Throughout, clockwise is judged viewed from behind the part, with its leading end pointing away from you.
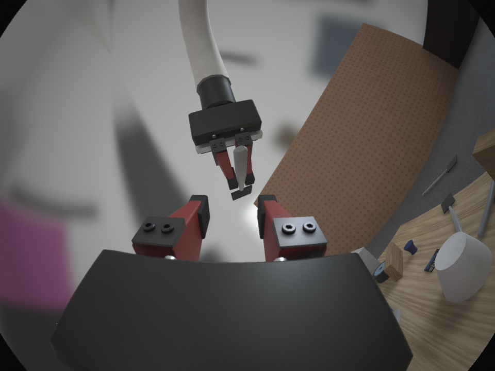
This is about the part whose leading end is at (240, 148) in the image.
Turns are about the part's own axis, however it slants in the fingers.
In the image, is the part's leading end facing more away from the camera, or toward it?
Toward
